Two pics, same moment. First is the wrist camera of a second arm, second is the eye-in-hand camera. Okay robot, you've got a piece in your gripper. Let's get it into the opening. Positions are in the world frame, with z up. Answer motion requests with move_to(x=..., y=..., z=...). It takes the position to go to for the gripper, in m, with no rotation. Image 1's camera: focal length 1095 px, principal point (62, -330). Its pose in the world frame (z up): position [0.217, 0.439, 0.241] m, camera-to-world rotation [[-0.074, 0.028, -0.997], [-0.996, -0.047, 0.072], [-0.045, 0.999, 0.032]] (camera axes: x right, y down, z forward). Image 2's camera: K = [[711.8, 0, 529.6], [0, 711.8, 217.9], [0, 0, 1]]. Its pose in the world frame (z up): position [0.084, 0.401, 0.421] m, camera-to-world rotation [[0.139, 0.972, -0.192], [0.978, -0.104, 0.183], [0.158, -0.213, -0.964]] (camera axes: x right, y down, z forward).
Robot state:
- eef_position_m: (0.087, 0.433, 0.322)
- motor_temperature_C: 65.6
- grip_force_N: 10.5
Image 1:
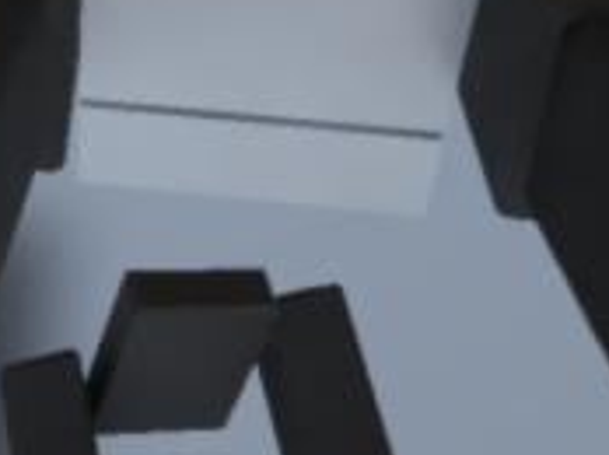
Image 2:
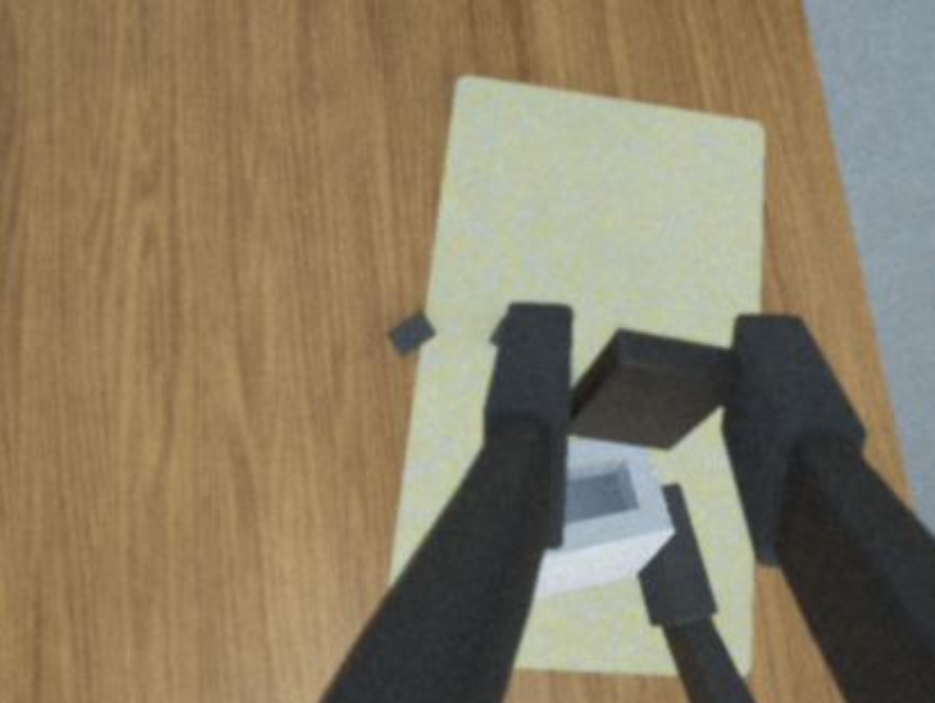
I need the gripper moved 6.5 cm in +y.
move_to(x=0.087, y=0.498, z=0.322)

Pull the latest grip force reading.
10.5 N
